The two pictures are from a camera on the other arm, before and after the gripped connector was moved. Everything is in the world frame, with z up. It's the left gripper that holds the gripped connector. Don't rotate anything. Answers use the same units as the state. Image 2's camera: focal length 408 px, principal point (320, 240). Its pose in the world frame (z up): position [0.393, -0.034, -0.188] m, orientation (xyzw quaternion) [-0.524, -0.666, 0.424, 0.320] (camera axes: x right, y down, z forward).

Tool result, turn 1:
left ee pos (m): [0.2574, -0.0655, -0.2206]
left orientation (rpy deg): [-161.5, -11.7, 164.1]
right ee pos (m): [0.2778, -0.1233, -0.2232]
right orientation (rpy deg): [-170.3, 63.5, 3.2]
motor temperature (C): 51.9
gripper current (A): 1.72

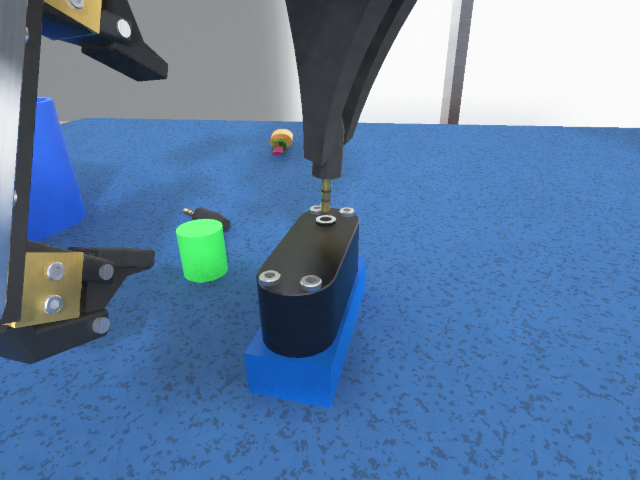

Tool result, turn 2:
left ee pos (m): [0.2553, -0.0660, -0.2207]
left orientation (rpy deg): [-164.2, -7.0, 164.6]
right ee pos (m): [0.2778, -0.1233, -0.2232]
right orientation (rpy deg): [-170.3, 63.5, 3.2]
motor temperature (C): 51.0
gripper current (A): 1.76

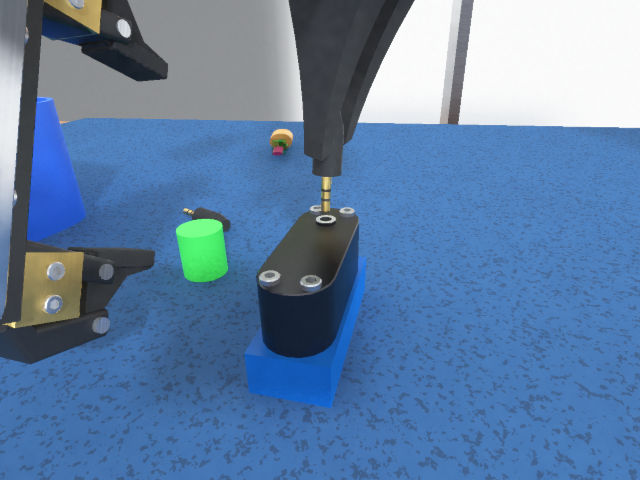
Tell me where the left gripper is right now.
[0.2553, -0.0660, -0.2207]
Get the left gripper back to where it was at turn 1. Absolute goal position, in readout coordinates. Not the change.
[0.2574, -0.0655, -0.2206]
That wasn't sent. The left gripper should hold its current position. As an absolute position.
[0.2553, -0.0660, -0.2207]
